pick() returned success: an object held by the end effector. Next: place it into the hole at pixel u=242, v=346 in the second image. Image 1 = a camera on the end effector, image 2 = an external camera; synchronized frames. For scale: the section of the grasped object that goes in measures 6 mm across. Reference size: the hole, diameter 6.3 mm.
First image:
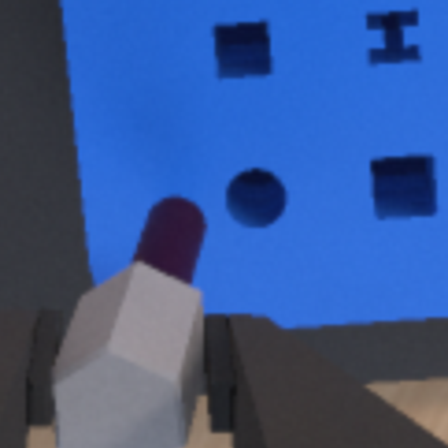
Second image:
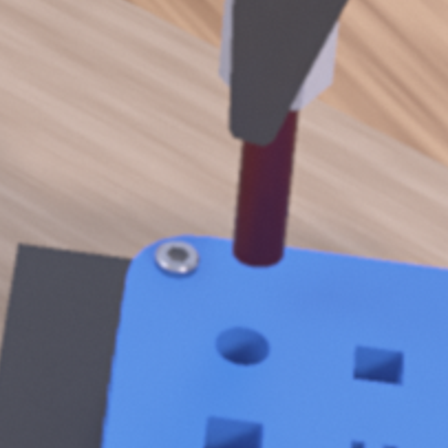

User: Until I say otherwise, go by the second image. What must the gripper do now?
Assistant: Tilt the object's rear end 4° right and 4° to the near side, pivoting on its tip. Move the object 7.9 mm to the near side. Then guide it straight in.
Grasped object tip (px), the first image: (176, 224)
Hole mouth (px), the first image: (255, 198)
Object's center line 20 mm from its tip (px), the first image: (151, 305)
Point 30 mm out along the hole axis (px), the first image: (254, 293)
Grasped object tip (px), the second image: (258, 252)
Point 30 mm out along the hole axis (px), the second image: (281, 153)
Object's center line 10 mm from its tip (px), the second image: (264, 183)
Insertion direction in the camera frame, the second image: [0.02, 0.70, 0.72]
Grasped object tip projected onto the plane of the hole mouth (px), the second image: (248, 299)
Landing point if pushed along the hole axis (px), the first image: (179, 202)
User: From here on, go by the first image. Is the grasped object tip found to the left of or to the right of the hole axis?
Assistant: Left
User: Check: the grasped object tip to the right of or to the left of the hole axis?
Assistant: Left
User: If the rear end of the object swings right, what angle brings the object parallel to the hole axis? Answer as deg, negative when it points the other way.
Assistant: +4
